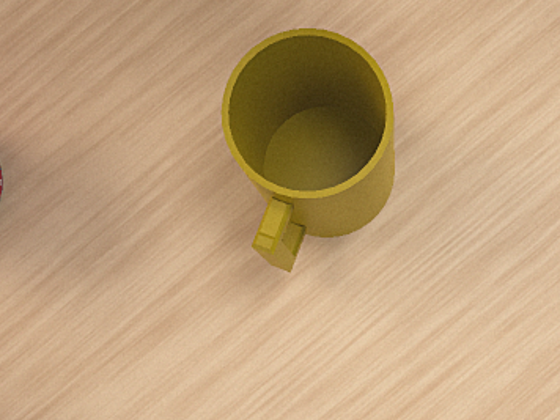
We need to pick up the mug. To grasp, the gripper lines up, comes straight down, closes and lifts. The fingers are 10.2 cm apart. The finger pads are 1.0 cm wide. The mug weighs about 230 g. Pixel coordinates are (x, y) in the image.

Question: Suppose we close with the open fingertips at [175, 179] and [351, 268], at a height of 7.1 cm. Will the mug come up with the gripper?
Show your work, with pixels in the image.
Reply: Way in: clear.
The fingers overlap it by 0.6 cm from their tips.
Width at the pads: 1.1 cm
Once gripped, the pads press on it head-on.
Weight: about 230 g
Center of mass: [316, 159], 5.3 cm horizontally from the middle of where it's gripped
The pads can hold that.
Answer: Yes.
